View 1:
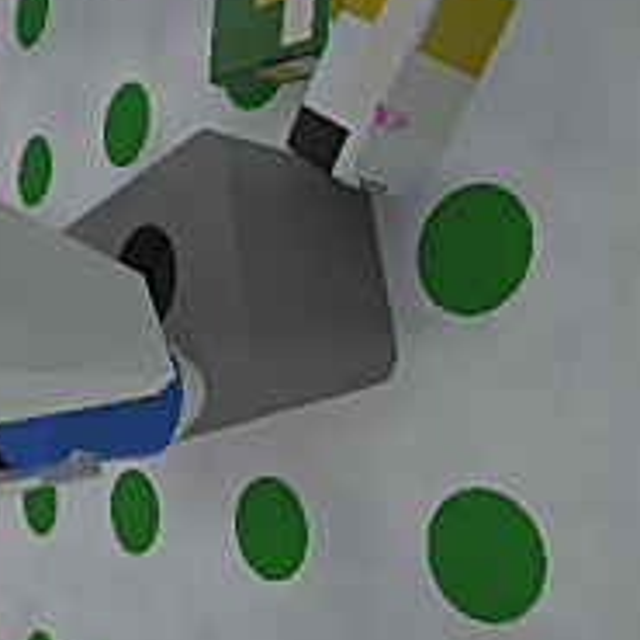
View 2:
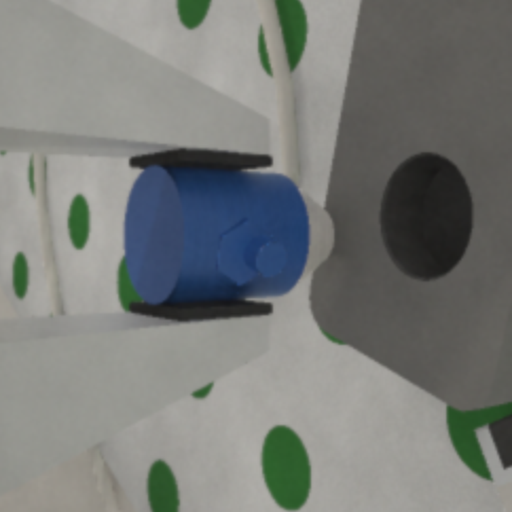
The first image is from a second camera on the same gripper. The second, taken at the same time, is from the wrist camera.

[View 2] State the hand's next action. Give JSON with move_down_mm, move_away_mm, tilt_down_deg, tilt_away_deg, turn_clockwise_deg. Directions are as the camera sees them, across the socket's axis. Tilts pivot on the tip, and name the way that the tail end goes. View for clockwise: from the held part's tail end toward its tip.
{"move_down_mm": -3.3, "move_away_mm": -25.9, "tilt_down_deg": 0, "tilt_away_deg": -2, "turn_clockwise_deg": 0}
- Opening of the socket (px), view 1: (144, 278)
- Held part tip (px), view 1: (186, 391)
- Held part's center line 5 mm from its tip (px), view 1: (163, 392)
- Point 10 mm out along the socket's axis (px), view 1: (99, 273)
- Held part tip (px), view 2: (317, 235)
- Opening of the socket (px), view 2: (423, 216)
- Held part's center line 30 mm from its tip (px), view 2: (166, 234)
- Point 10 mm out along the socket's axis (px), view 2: (378, 215)
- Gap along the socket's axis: 1 mm
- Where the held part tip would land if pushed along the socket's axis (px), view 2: (322, 235)
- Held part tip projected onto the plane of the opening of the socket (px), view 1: (192, 391)
